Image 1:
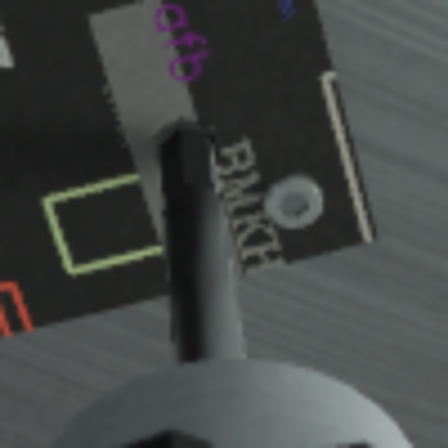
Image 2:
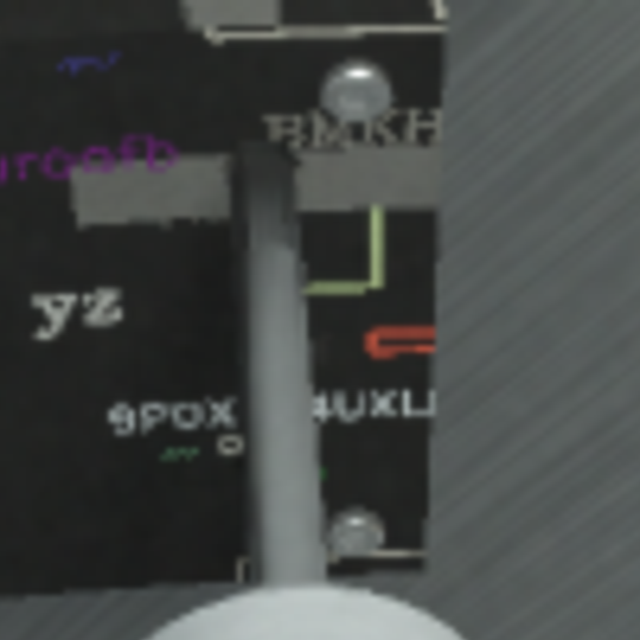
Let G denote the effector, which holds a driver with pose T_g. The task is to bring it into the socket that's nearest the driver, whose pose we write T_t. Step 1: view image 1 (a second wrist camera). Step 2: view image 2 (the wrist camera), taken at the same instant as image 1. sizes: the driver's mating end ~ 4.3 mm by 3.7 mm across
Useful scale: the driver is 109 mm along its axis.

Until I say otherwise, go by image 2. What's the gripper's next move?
It's lined up and straight, so push it straight in.
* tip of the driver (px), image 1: [187, 150]
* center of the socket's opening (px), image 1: [186, 149]
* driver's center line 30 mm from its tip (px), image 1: [209, 365]
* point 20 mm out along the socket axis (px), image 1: [201, 282]
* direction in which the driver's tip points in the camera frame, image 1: [-0.10, -0.28, 0.96]
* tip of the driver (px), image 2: [261, 170]
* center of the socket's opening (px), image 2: [260, 168]
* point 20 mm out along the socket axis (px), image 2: [276, 376]
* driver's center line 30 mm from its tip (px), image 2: [283, 498]
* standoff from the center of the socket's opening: 0 mm
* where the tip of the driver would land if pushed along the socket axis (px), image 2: [261, 168]
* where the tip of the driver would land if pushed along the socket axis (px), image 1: [186, 150]
